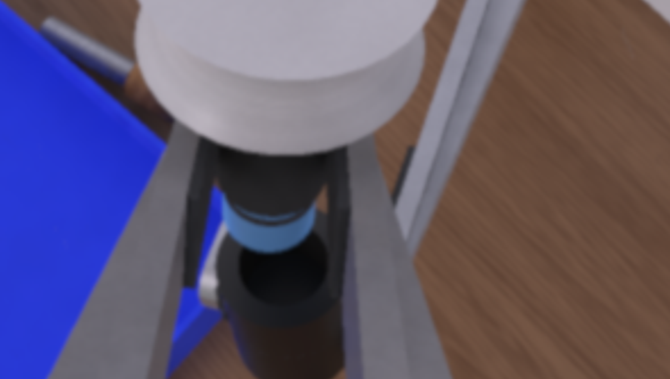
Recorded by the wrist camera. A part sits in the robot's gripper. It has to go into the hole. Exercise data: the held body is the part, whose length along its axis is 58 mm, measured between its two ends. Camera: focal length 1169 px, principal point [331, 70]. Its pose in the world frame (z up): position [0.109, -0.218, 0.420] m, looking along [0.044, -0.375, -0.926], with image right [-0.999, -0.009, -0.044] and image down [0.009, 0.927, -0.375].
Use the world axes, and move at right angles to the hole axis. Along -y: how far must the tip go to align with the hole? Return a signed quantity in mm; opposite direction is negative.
-4.2
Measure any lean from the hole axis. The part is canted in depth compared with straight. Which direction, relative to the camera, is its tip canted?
Toward the camera
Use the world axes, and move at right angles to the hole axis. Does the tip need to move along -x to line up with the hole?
Yes
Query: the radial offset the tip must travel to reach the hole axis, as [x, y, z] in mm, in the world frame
[-1.8, 4.2, 0.8]
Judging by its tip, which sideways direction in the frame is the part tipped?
Left
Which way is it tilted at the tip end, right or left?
left
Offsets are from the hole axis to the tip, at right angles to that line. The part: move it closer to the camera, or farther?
Closer
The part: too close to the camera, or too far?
Too far
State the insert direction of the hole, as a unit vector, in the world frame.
[0.00, 0.19, -0.98]
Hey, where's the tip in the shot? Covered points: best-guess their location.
[268, 213]
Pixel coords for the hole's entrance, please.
[283, 262]
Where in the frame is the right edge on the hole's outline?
[328, 253]
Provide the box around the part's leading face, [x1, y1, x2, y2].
[224, 176, 311, 251]
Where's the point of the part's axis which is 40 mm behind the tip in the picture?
[280, 51]
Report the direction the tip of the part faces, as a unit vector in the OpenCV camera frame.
[-0.08, 0.62, 0.78]
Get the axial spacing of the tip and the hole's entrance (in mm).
9.2 mm
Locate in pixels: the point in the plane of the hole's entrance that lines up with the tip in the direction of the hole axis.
[273, 238]
